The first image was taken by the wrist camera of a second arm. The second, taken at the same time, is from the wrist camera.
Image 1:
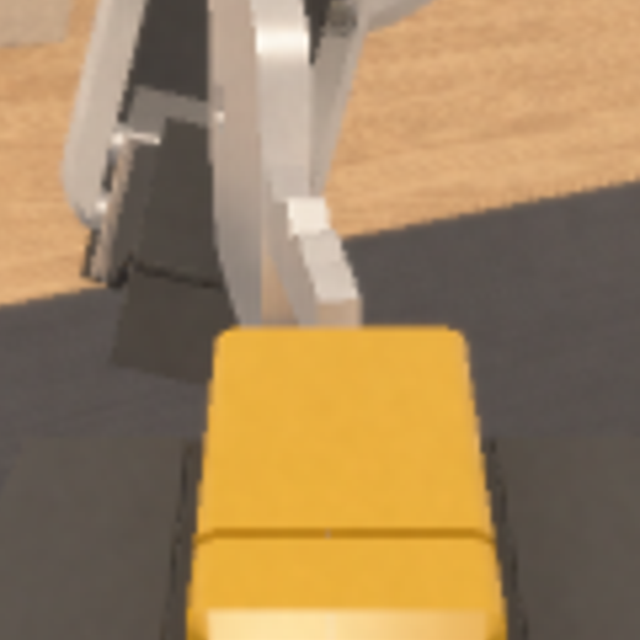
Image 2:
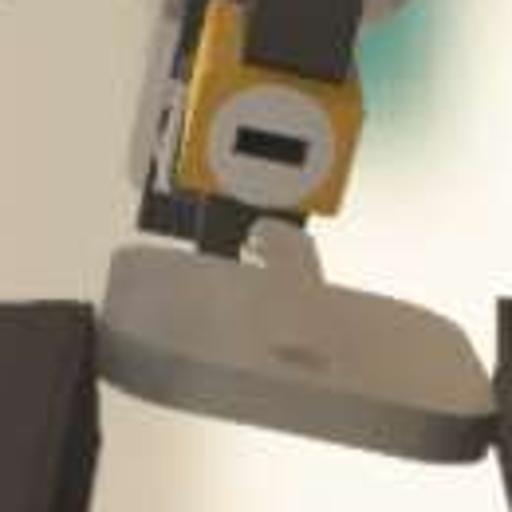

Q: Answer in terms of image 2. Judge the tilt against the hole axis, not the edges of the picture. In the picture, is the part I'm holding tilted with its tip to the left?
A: Yes
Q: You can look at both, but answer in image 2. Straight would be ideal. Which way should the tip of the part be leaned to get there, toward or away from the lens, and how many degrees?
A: Toward the lens, 9.4°
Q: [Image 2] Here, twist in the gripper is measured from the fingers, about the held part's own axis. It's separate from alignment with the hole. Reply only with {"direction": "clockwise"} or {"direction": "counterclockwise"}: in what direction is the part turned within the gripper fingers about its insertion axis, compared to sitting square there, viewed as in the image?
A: {"direction": "clockwise"}
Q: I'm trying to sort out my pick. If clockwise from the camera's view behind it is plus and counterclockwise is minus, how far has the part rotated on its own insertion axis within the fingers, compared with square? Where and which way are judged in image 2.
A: 14.2°
